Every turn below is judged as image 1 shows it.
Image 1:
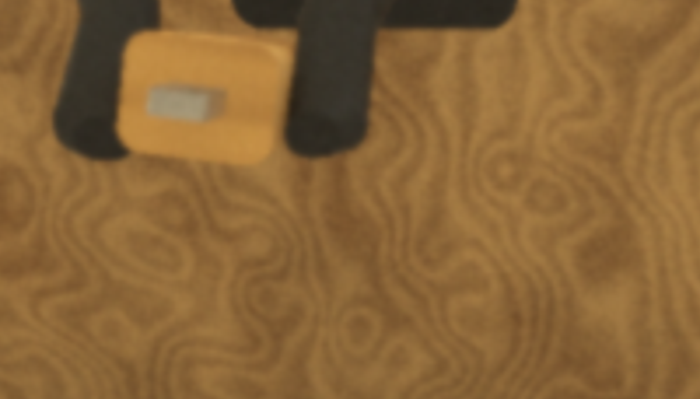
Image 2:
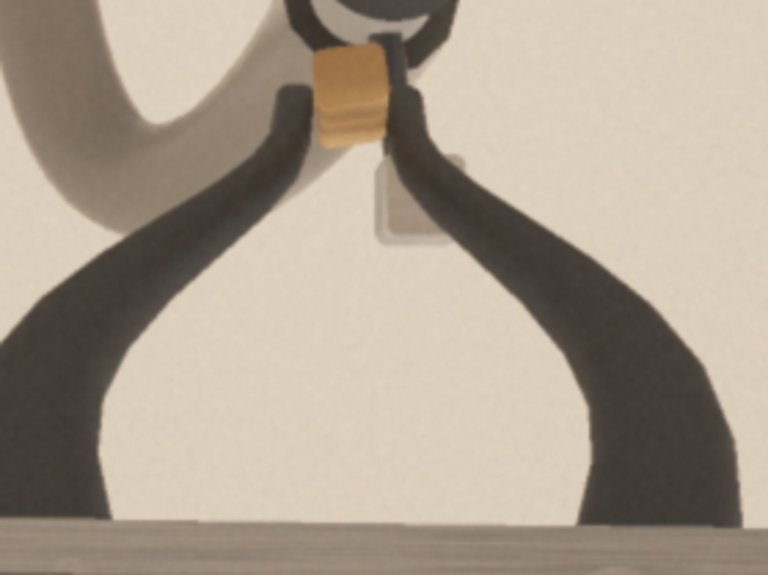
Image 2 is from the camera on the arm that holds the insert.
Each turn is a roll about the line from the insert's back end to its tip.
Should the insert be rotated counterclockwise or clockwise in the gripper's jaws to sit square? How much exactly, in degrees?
8° counterclockwise
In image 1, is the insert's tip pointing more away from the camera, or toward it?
Toward
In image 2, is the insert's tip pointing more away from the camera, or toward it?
Away
